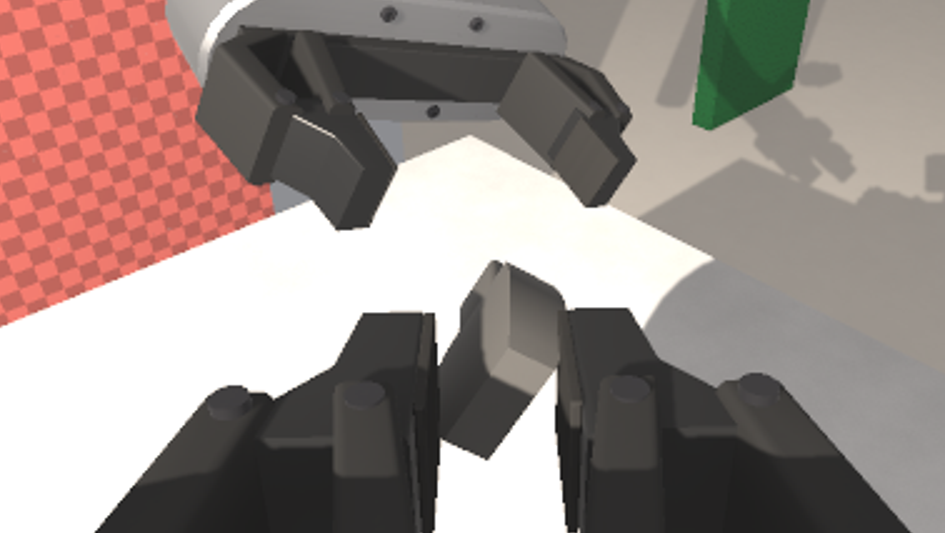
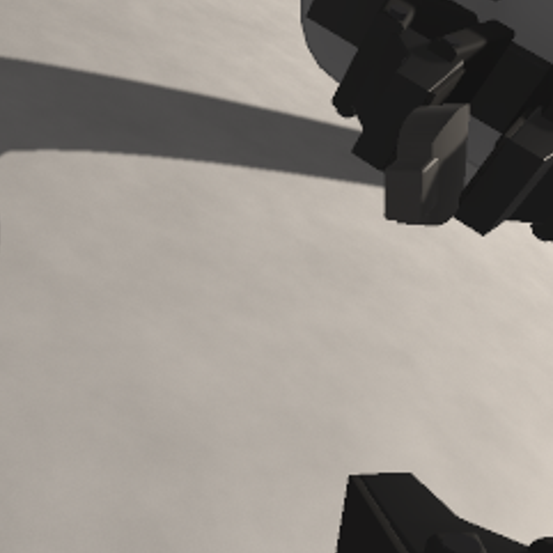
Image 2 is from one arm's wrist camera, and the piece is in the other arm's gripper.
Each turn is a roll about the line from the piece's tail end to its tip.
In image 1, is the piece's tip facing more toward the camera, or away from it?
Away
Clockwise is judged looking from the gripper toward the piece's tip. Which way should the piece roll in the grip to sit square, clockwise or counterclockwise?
Counterclockwise
